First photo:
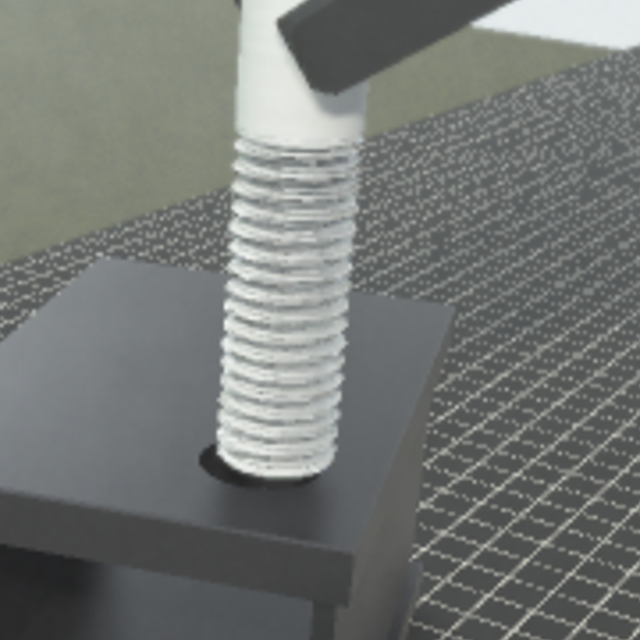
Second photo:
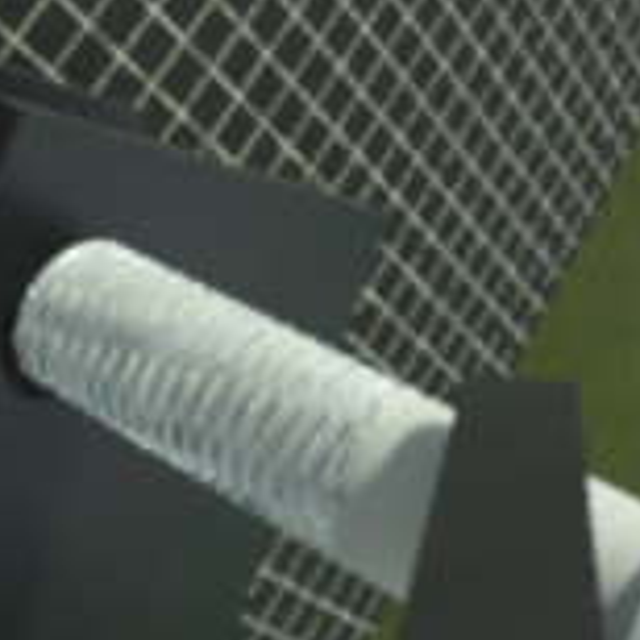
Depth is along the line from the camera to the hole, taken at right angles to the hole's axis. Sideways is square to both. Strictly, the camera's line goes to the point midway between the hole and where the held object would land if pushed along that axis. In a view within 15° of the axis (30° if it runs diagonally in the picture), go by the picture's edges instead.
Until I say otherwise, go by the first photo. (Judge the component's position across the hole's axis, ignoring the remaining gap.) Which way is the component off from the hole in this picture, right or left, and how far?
Right, 1.9 mm

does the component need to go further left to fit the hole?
yes

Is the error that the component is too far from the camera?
No
